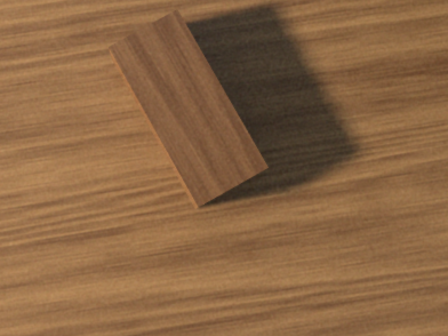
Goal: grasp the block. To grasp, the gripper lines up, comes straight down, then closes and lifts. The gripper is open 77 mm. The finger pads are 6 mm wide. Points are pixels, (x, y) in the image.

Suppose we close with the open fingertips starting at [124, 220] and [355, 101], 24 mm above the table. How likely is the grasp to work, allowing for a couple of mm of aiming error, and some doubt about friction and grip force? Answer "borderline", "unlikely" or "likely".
borderline
